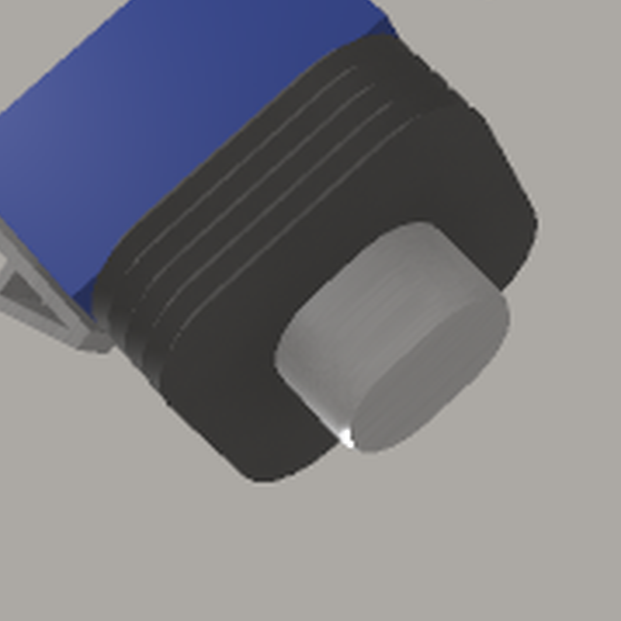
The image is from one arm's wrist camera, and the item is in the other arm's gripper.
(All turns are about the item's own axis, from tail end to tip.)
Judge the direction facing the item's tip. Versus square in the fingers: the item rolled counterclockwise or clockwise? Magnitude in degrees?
clockwise, 21.8 degrees
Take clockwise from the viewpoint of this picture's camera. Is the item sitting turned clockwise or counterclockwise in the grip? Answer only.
clockwise
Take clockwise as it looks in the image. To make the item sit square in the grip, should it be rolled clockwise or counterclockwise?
counterclockwise
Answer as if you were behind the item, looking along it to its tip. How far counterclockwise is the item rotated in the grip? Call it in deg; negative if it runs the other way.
21.8
